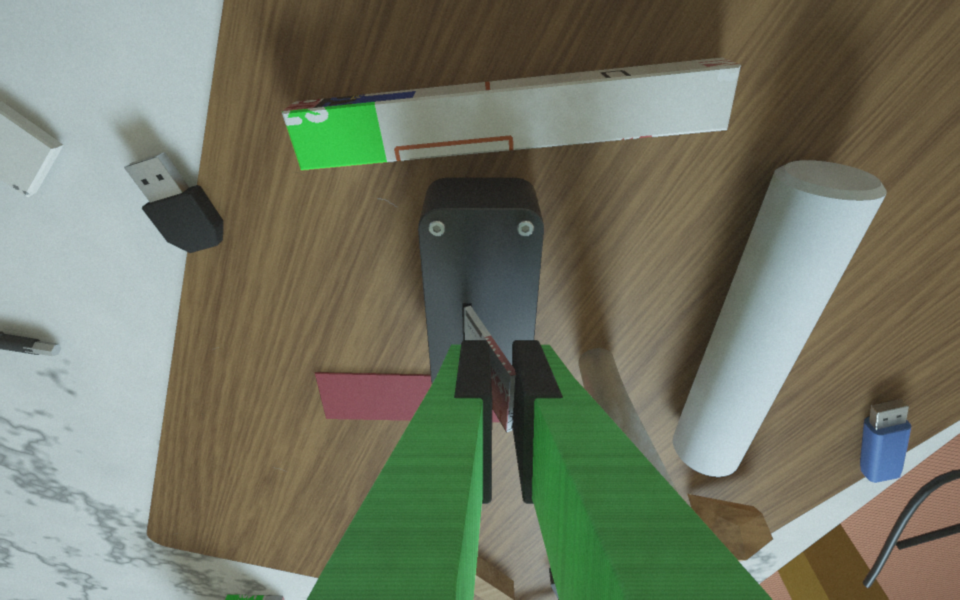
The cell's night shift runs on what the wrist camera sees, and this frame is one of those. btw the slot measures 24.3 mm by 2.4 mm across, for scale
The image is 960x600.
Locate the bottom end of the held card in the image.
[467, 335]
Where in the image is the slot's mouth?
[467, 333]
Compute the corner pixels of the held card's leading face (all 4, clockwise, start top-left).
[464, 307], [470, 305], [470, 360], [464, 362]
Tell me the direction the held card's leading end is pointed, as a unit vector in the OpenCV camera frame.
[-0.41, -0.55, 0.73]
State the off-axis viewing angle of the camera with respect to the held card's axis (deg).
46 degrees
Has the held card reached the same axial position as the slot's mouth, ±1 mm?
Yes
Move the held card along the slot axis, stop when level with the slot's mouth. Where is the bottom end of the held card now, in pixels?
[467, 333]
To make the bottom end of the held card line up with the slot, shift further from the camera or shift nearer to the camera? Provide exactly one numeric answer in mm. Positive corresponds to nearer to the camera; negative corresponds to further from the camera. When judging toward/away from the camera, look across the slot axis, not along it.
0.0
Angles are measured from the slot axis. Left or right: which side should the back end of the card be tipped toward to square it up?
Left
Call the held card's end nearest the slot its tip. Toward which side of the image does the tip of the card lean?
Left
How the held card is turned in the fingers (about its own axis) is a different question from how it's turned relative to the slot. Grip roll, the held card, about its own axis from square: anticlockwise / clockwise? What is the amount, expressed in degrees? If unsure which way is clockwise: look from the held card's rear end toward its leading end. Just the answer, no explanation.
Clockwise, 1 degree
